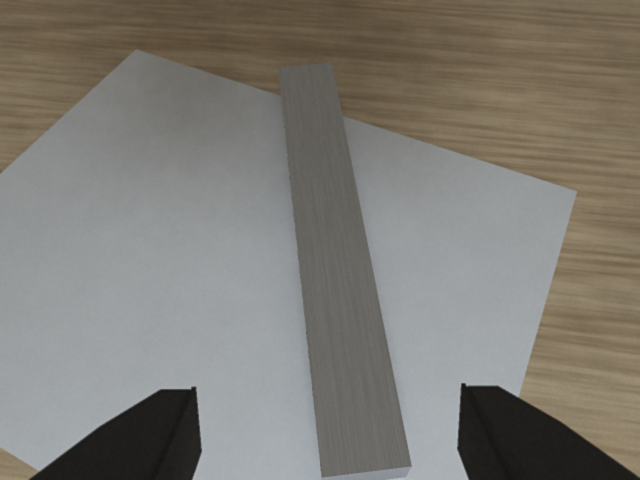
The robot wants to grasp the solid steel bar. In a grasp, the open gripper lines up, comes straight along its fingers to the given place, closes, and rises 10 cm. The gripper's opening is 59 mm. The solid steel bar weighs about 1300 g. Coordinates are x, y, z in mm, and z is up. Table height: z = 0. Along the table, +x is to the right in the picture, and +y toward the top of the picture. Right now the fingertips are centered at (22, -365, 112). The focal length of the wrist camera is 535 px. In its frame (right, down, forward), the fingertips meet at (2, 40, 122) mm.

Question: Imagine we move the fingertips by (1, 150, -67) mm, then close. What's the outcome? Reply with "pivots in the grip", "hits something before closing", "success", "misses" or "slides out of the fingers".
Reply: misses

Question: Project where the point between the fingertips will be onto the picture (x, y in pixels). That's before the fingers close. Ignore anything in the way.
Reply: (327, 148)

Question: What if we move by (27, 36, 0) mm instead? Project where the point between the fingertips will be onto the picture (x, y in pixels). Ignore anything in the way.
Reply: (428, 279)

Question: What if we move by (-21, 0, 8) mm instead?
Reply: (232, 407)

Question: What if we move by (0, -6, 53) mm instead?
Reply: (327, 348)
